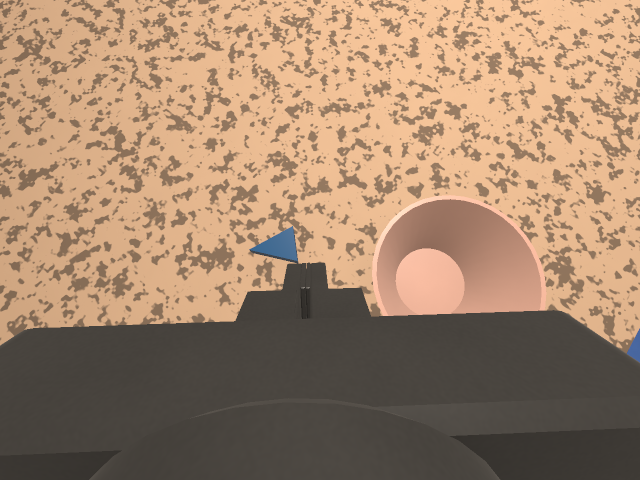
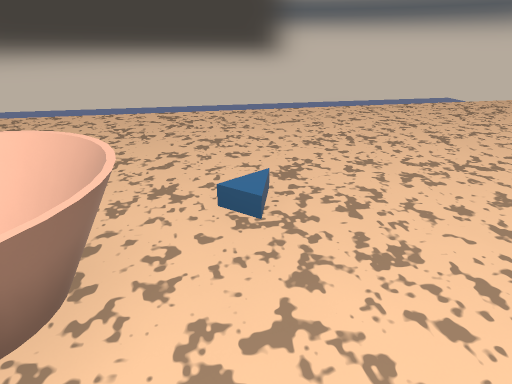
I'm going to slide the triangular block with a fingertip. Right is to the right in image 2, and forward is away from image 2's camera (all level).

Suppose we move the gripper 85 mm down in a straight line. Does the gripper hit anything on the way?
No
